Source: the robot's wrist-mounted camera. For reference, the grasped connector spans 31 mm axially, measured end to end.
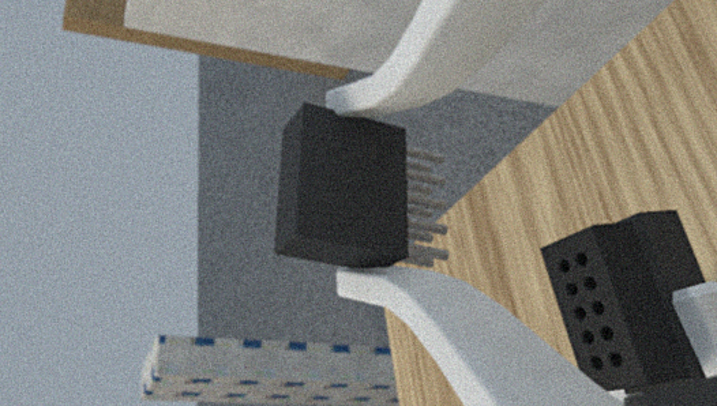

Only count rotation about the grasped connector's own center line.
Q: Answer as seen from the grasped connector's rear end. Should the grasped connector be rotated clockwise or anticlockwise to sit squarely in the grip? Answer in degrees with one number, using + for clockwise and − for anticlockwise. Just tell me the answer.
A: 20.5
